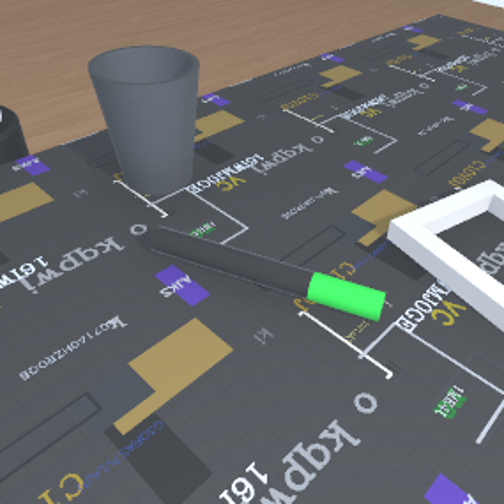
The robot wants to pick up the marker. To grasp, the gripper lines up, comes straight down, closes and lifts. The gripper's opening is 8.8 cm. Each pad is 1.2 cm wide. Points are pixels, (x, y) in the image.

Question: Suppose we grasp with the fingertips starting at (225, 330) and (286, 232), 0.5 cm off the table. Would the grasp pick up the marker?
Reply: Yes
